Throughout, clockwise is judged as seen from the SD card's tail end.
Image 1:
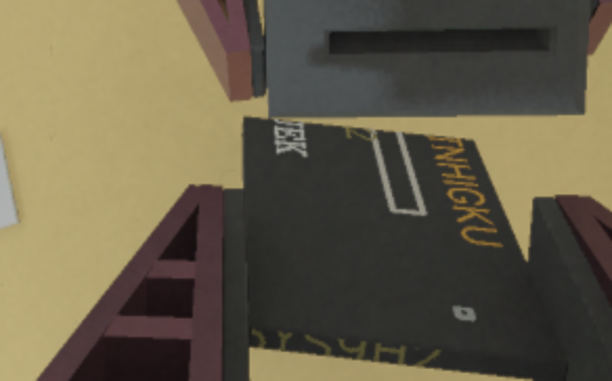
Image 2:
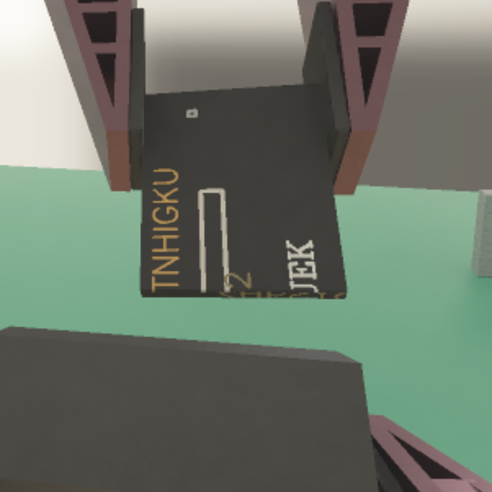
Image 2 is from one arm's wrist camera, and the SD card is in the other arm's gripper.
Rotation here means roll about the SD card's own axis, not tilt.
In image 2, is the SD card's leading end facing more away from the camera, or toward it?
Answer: toward
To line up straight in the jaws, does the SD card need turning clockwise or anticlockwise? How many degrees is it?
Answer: 5 degrees anticlockwise
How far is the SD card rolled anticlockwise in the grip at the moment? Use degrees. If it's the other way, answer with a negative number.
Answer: -5
